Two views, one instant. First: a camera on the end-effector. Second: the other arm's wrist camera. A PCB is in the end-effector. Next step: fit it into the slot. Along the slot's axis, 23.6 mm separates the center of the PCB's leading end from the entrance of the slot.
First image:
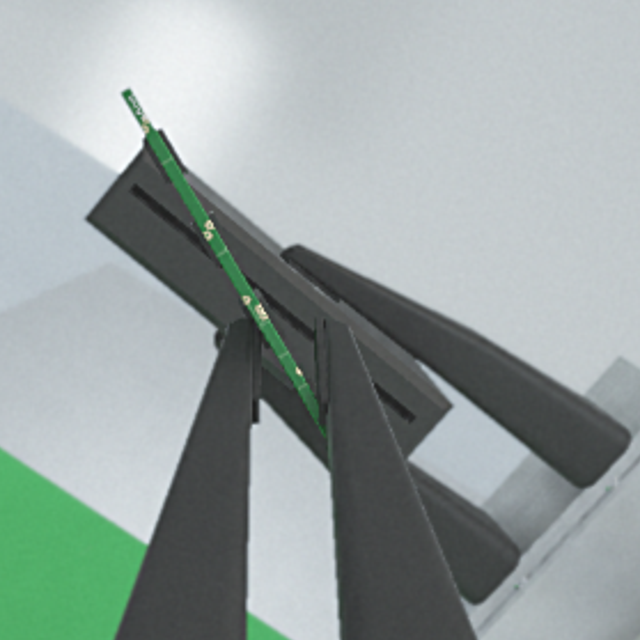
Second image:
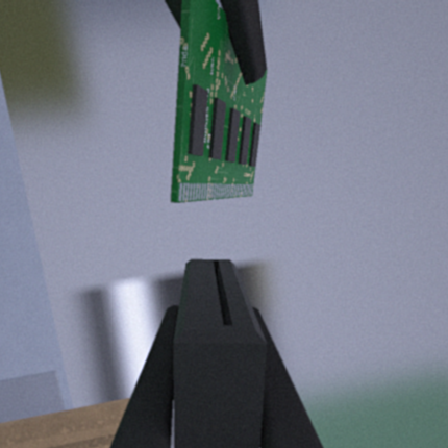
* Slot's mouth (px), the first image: (275, 306)
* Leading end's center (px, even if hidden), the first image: (254, 305)
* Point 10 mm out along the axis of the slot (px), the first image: (277, 314)
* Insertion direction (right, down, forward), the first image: [0.00, -0.16, 0.99]
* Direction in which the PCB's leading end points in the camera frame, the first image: [-0.05, -0.11, 0.99]
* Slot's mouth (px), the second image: (220, 283)
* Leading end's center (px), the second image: (222, 198)
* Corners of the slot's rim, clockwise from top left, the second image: (212, 260), (218, 260), (232, 323), (223, 323)
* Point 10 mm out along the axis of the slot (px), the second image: (221, 249)
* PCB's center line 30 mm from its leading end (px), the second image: (233, 81)
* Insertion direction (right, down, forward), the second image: [-0.01, 0.95, 0.31]
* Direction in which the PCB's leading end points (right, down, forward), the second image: [-0.08, 0.95, 0.31]
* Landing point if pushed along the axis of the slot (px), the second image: (219, 278)
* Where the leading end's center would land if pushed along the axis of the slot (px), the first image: (253, 286)
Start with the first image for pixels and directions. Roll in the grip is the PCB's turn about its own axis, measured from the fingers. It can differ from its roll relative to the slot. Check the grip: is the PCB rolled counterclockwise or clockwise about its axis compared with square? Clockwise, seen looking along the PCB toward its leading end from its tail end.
Counterclockwise
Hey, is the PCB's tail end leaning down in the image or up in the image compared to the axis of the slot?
Up
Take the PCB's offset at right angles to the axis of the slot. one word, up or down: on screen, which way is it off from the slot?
up
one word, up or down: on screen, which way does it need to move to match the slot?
down
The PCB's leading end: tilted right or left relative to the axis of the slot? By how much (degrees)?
Left, 3 deg
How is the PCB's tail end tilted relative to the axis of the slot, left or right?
Right
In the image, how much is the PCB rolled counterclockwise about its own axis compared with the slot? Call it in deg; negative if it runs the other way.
-20
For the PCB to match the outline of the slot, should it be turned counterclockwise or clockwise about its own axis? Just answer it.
Counterclockwise
